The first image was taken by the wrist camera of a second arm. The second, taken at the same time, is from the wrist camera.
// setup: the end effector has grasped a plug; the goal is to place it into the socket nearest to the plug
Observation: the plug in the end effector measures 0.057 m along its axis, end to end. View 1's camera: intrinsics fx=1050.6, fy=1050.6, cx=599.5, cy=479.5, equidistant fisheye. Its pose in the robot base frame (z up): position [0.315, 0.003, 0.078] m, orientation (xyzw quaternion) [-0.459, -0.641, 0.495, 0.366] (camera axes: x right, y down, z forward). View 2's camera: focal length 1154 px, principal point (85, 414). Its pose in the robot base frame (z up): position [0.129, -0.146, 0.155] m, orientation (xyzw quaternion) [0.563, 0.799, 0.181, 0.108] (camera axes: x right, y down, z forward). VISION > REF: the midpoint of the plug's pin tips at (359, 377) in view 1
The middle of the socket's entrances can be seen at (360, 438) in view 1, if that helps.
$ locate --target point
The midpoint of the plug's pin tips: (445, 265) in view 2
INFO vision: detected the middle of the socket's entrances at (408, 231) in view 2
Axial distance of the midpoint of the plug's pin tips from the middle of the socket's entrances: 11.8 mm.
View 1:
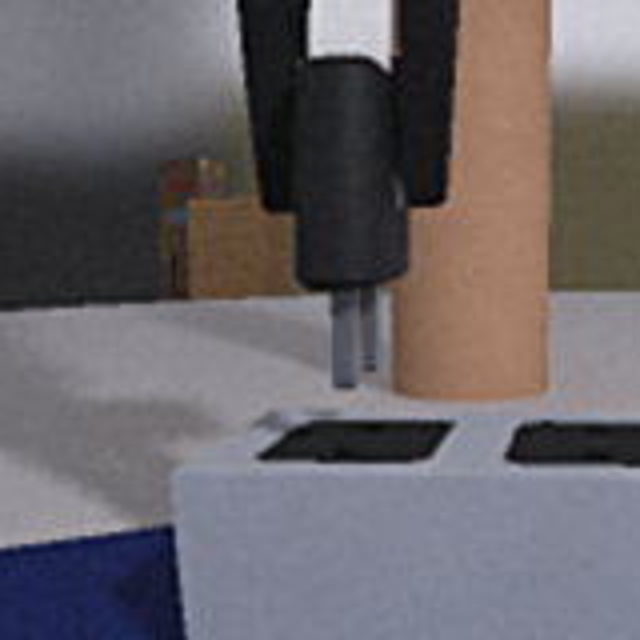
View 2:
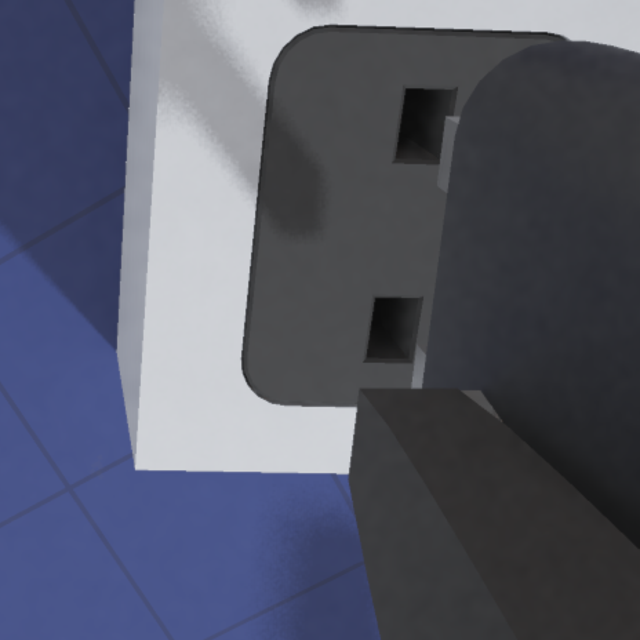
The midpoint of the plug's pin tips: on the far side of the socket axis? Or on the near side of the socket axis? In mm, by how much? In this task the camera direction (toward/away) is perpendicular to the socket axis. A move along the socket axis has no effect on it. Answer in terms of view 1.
0 mm

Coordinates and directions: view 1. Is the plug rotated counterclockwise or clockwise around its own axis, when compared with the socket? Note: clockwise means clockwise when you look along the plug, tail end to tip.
counterclockwise

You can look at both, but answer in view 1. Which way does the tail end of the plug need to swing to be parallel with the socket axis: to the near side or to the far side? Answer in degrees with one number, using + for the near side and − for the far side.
0

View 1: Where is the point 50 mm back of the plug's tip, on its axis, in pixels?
(357, 110)

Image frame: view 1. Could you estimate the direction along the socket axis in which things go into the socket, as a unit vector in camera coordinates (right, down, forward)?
[-0.01, 0.97, 0.24]

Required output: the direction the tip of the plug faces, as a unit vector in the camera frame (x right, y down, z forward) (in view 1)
[-0.01, 0.97, 0.24]

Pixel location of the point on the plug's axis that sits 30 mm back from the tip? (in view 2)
(576, 387)

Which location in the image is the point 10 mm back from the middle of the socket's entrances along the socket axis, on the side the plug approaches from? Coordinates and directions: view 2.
(437, 258)

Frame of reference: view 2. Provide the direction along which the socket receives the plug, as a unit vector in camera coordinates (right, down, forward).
[-0.03, -0.41, 0.91]

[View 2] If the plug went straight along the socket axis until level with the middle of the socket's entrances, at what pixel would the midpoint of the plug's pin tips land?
(410, 232)

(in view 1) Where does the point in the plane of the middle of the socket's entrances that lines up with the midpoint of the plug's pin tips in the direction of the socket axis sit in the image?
(361, 438)
